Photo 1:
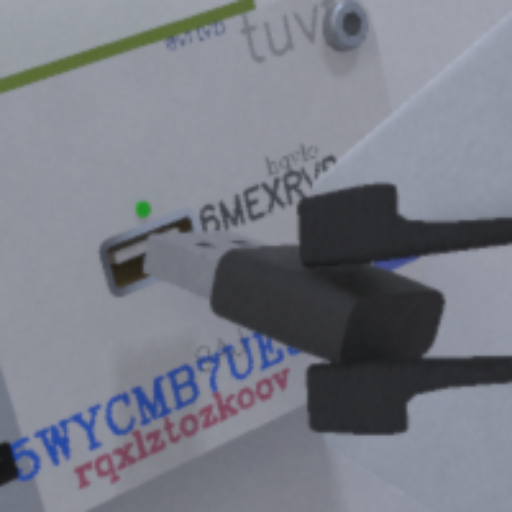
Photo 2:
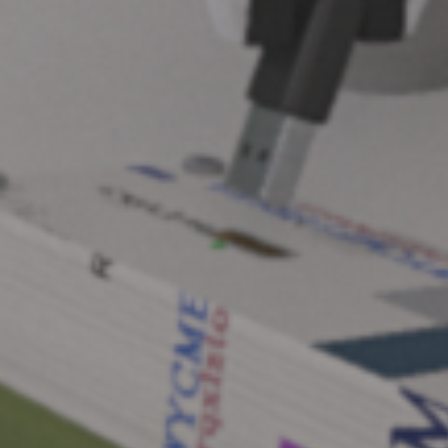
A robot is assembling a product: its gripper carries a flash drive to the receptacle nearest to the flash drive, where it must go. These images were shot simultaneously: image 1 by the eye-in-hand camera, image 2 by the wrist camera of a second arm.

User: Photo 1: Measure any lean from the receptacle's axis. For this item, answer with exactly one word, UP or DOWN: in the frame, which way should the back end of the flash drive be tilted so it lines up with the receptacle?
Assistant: UP
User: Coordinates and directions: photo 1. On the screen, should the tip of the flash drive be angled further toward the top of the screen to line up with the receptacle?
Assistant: No
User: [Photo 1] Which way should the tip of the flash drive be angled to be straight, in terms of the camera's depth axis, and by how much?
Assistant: Away from the camera, 5°
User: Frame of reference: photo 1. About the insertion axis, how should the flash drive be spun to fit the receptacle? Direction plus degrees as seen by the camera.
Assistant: CCW 17°
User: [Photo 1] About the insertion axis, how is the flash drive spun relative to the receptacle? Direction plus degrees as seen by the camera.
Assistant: CW 17°
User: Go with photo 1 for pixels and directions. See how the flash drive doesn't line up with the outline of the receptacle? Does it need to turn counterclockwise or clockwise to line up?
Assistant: counterclockwise
